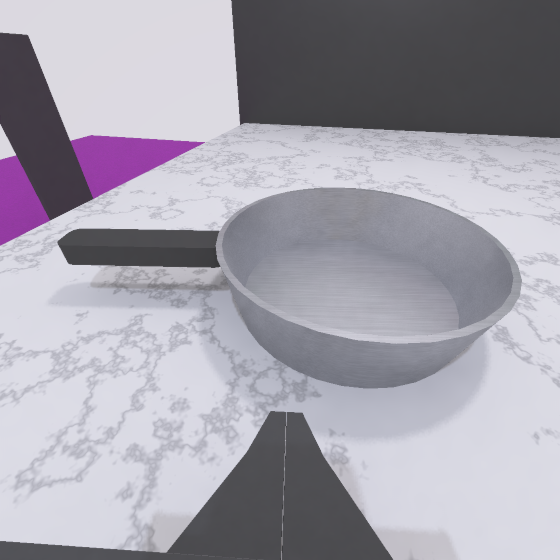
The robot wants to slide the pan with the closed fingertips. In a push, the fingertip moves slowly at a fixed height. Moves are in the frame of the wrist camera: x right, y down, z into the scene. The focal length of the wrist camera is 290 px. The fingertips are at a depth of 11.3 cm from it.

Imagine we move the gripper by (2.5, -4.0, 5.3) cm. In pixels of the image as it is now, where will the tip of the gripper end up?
(327, 305)

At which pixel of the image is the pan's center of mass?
(339, 276)

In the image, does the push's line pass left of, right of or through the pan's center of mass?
Through it

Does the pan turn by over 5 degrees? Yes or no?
No
